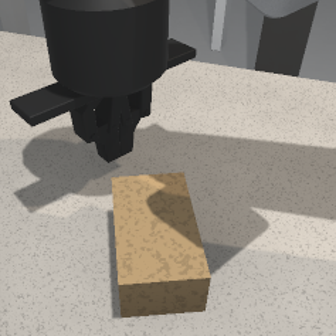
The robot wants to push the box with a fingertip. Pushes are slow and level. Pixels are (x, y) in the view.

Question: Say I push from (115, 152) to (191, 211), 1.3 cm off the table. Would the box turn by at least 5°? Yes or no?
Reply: Yes
